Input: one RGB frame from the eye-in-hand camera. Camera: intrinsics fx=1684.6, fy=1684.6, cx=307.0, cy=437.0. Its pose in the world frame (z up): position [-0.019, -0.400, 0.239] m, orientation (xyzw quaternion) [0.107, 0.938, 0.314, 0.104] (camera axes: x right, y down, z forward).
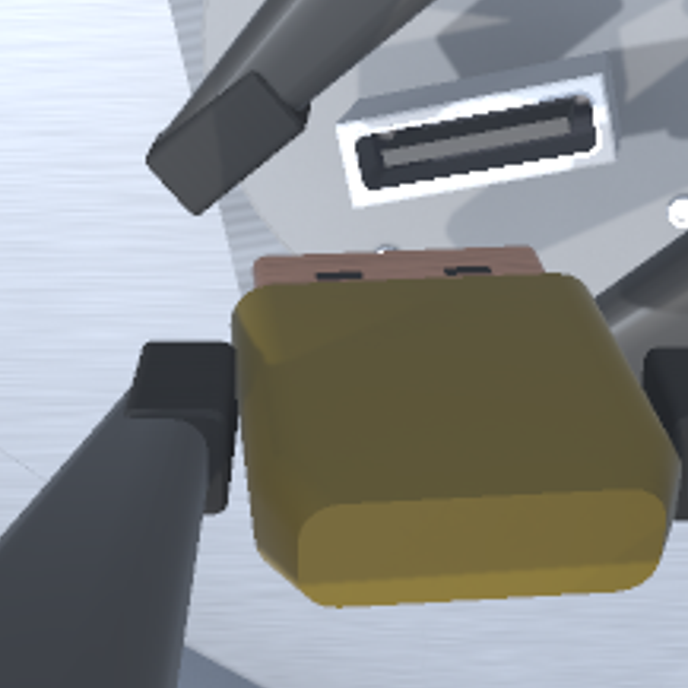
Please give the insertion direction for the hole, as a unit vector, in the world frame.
[0.00, 0.28, -0.96]
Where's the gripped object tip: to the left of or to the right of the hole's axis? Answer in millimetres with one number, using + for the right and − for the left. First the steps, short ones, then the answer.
Tip at (394, 279), hole at (474, 143)
Gap along the axis ≈ 40.3 mm
Pushed straight in, it lands at (444, 184)
Its miss has a component of 28.5 px to the left
Scale that way ≈ 8.27 px/mm
Offset = 28.5 / 8.27 = 3.4 mm
Final answer: -3.4
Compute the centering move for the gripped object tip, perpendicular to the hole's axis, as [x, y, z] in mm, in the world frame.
[-4.5, -4.1, -1.2]
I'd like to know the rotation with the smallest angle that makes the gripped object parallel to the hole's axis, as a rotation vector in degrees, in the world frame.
[13, 14, 4]
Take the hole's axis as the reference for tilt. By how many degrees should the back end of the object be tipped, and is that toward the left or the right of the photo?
17°, toward the left.
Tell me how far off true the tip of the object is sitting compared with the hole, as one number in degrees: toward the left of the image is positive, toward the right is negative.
17°
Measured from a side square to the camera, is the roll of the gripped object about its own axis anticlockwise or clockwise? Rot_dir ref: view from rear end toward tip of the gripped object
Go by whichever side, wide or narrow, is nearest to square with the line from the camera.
Clockwise
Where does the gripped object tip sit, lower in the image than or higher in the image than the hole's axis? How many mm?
Lower, 5.2 mm
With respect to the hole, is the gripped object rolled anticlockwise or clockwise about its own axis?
Clockwise
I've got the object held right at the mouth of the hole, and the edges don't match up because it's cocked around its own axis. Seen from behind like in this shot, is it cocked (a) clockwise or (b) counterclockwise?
a
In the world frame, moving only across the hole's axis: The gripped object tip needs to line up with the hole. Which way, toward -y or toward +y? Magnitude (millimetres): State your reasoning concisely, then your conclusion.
Move to the right ≈ 3.4 mm, along [-0.97, 0.22, 0.06]
Move toward the bottom of the picture ≈ -5.2 mm, along [0.22, 0.94, 0.27]
y: 3.4 × 0.22 + -5.2 × 0.94 = -4.1 mm
Final answer: -y, 4.1 mm
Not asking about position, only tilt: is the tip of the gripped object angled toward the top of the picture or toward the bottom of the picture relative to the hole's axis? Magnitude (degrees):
Up, 9°
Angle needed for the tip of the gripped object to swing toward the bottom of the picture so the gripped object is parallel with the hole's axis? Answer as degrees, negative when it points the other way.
+9
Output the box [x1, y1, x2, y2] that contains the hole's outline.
[352, 92, 599, 192]
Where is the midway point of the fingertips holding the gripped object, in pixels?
(438, 391)
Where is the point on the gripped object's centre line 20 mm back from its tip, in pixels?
(426, 377)
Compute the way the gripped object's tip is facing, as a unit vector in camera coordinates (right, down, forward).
[-0.10, -0.52, 0.85]
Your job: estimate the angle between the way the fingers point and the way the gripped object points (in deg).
9°
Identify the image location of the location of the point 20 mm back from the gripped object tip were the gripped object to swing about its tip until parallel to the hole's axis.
(361, 342)
